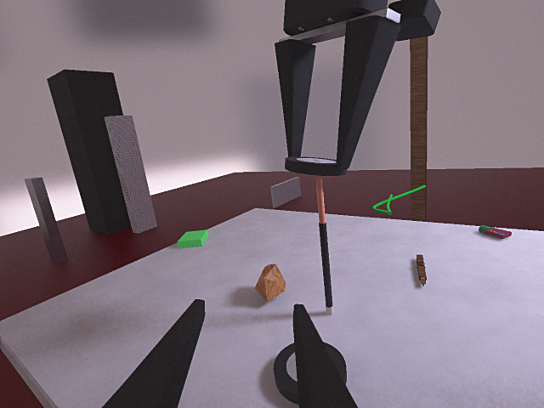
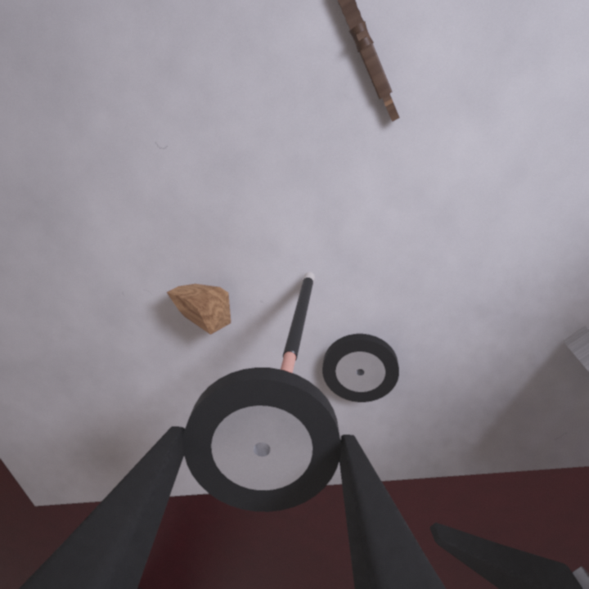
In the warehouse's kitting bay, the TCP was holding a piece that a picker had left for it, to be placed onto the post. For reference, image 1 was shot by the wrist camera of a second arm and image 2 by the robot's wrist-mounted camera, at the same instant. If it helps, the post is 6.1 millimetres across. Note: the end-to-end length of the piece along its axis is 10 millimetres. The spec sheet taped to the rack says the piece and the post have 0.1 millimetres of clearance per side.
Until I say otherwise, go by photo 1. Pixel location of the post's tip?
[318, 179]
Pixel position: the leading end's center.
[315, 170]
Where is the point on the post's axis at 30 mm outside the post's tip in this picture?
[316, 147]
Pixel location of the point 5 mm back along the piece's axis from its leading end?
[315, 165]
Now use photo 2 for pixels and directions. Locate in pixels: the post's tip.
[274, 417]
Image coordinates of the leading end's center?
[264, 433]
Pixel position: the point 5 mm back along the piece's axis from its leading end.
[263, 441]
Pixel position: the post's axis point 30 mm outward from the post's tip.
[260, 478]
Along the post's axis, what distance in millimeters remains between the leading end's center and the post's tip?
8 mm
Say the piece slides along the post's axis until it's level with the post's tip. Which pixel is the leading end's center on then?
[267, 418]
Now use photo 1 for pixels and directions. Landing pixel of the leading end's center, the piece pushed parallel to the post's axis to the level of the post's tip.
[315, 179]
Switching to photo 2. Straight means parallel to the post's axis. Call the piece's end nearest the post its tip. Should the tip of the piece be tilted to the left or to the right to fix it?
The tip should be tilted to the right.
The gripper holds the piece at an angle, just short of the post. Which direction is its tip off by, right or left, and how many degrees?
Left, 5 degrees
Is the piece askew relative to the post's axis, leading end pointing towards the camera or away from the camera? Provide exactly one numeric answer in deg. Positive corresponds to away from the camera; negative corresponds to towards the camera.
9
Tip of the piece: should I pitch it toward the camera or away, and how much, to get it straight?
Toward, 9°
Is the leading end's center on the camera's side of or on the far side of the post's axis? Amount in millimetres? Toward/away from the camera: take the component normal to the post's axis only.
2 mm to the far side
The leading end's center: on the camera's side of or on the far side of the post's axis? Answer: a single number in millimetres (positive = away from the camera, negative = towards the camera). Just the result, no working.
2
